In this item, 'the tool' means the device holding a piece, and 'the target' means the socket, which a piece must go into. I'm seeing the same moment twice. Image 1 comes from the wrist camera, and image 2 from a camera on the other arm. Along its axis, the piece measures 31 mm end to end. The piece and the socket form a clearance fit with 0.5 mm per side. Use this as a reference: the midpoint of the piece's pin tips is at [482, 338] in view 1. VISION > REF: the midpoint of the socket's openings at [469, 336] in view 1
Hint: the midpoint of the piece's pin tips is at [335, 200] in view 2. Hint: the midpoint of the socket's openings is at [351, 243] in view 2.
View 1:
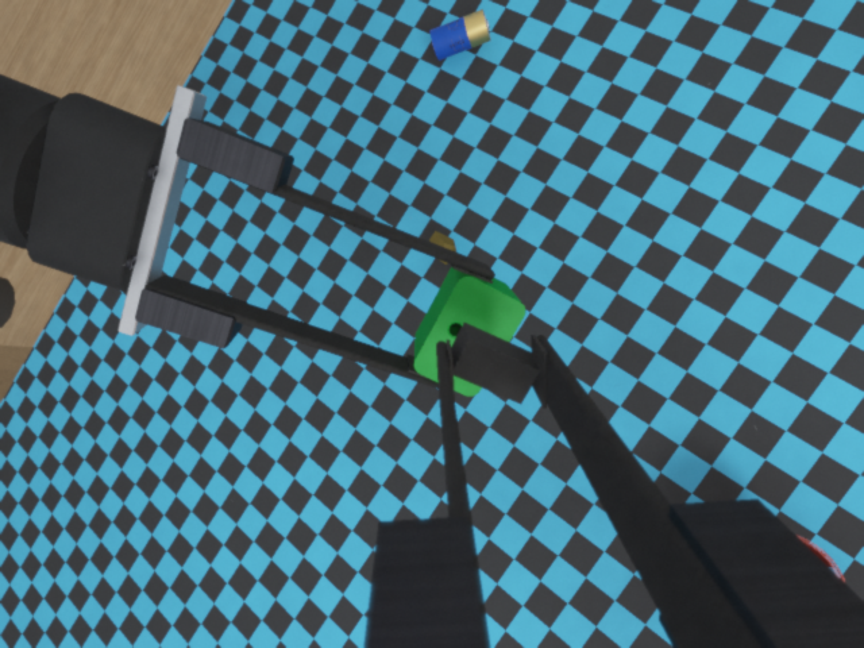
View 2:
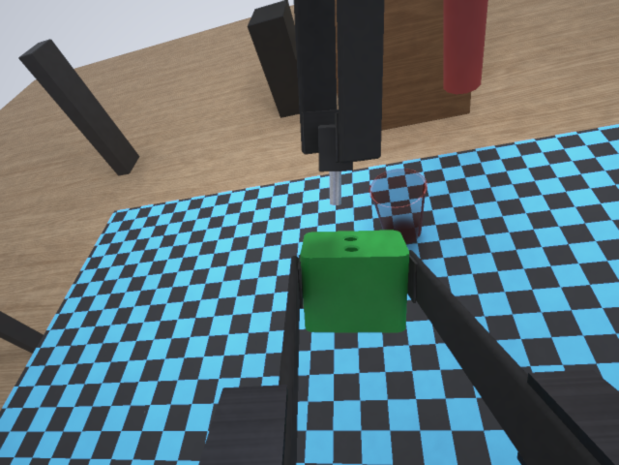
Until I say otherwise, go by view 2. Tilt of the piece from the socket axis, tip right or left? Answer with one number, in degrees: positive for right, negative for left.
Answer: -1

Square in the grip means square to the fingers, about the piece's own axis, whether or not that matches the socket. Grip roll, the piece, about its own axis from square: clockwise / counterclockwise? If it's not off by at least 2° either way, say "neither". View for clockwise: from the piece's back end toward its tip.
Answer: Clockwise

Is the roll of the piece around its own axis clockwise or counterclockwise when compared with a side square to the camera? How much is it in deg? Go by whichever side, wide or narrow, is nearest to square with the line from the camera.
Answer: 2° counterclockwise
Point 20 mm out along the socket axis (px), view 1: [474, 353]
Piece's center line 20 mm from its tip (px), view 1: [490, 359]
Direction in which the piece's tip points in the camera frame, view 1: [-0.04, -0.32, 0.95]
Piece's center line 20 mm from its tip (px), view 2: [334, 152]
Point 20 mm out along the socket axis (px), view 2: [350, 199]
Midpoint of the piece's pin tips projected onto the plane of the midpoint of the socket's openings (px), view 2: [336, 243]
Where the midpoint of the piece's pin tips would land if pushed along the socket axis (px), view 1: [476, 322]
